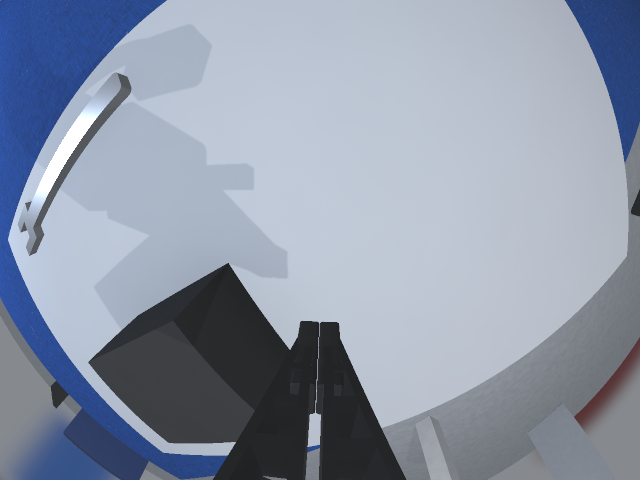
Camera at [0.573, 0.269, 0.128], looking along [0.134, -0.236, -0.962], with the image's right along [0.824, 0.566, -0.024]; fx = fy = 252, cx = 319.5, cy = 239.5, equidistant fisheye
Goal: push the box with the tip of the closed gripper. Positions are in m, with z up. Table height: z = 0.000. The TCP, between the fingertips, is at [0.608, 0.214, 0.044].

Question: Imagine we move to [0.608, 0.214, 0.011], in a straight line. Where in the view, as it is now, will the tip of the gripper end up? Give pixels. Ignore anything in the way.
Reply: [320, 298]

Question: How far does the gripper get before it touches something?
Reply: All the way

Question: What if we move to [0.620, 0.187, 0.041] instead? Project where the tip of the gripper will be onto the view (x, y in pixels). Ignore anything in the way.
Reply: [307, 378]

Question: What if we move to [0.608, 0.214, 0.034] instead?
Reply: [319, 323]

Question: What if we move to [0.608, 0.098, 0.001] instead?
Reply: [238, 391]

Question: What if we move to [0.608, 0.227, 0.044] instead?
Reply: [338, 314]

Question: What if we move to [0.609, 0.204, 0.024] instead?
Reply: [310, 326]
